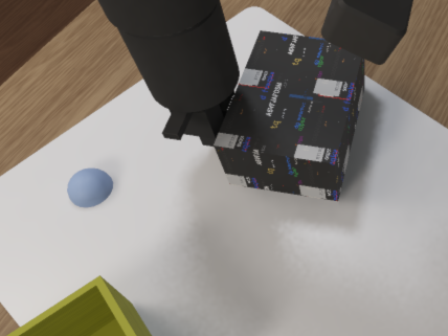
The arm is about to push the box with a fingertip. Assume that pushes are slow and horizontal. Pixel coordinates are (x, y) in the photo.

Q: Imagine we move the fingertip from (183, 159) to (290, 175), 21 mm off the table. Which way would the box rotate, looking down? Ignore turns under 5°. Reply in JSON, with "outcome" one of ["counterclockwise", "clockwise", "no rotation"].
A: {"outcome": "counterclockwise"}
